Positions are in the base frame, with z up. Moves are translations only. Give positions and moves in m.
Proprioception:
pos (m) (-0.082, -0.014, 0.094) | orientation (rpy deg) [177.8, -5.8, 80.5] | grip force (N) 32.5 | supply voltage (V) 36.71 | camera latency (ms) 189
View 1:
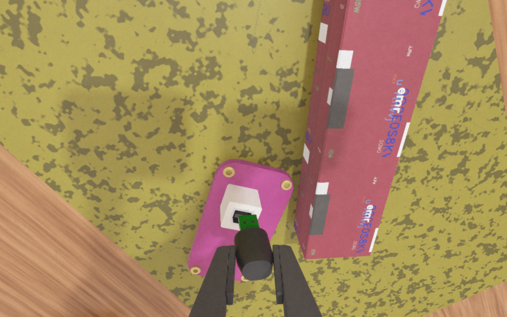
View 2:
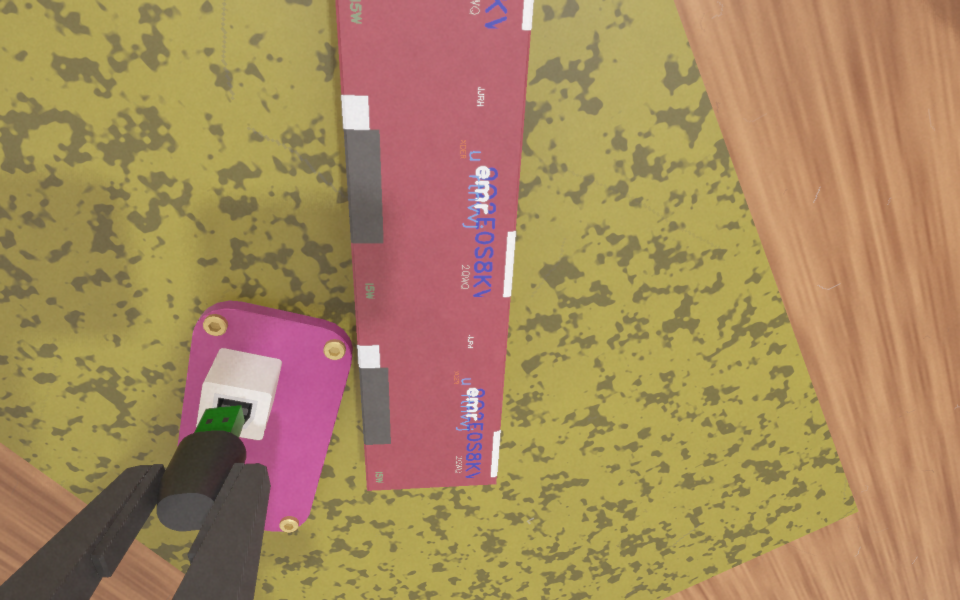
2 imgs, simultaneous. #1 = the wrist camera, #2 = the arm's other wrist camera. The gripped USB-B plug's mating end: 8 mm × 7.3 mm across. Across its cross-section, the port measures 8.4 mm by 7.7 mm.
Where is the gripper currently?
(-0.082, -0.014, 0.094)
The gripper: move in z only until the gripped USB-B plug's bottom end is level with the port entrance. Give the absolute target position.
(-0.082, -0.014, 0.083)
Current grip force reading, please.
32.5 N
